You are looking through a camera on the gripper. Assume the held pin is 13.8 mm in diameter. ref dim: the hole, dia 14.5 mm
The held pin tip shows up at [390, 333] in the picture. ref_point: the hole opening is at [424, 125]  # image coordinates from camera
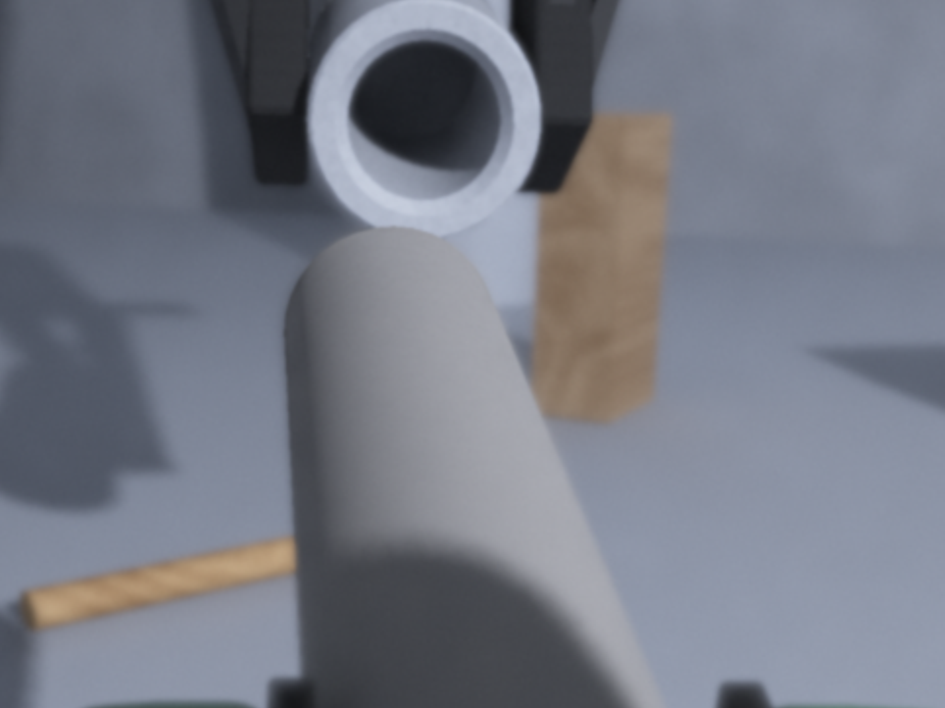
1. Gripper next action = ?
Tilt the held pin's back end 2 deg to the left, pivoting on its tip. Move the held pin 5 mm to the right and 2 mm toward the top of the picture. Then guide it straight in.

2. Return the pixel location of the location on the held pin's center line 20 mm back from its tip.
[421, 469]

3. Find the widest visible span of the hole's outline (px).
161

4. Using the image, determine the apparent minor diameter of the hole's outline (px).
154

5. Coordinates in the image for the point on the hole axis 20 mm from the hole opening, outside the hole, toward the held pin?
[440, 181]

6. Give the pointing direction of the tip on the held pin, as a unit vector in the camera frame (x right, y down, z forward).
[-0.11, -0.54, 0.83]

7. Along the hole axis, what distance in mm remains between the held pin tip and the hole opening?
Unclear from nearly end-on: probably 41 to 56 mm. A look from the side would help.

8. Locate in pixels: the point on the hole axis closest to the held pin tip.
[475, 307]

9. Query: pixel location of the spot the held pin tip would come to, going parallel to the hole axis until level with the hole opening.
[367, 143]
